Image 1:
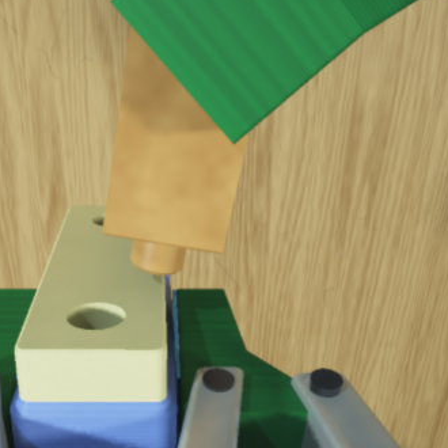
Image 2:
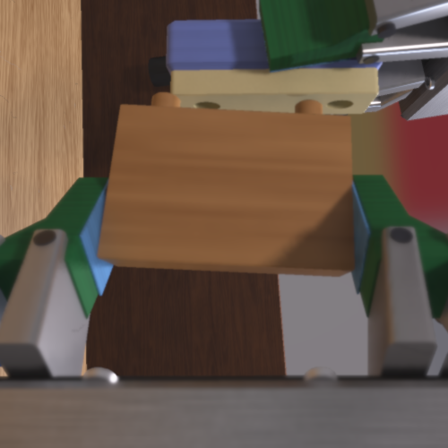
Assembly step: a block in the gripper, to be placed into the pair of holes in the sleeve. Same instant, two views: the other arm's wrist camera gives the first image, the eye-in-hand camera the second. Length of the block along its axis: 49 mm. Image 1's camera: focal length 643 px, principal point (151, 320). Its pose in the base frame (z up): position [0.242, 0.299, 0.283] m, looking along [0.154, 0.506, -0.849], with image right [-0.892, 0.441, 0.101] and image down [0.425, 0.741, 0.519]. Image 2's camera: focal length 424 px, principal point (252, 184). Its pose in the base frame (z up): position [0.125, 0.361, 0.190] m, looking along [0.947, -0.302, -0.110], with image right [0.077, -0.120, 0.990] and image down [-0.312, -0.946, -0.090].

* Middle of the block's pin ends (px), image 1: (159, 228)
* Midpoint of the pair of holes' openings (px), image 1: (105, 259)
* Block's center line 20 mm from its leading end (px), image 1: (178, 116)
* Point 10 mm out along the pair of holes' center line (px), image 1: (103, 203)
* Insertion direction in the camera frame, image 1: [0.00, 0.89, 0.46]
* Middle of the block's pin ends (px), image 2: (237, 101)
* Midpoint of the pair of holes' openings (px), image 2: (273, 105)
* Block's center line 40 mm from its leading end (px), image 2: (229, 235)
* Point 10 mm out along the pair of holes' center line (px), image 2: (273, 136)
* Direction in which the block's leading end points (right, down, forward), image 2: [0.05, -0.95, 0.30]
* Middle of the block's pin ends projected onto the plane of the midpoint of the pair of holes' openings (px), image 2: (237, 95)
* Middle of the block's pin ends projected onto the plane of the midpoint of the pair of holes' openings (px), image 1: (159, 237)
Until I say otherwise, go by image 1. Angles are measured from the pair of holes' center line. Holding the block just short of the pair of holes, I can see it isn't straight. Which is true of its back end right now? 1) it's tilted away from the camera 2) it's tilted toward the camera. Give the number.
1
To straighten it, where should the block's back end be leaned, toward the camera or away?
It should be leaned toward the camera.
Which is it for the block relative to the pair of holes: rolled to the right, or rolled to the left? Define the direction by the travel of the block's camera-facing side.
Left
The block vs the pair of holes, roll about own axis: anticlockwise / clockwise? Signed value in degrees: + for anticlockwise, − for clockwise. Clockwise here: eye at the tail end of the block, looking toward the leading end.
-2
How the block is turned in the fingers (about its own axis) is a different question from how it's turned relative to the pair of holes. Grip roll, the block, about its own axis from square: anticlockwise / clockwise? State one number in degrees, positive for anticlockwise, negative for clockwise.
-2
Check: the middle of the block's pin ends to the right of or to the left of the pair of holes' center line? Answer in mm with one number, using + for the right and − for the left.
+9.6
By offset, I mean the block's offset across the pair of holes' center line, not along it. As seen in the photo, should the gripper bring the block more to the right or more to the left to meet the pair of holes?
It should bring it more to the left.
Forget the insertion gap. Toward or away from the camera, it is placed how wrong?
Too far away from the camera
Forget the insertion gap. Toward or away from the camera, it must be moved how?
Toward the camera
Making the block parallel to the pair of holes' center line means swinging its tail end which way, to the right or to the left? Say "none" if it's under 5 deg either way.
Left
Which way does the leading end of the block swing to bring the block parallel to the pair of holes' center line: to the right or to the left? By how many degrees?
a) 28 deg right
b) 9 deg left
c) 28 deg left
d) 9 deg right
d
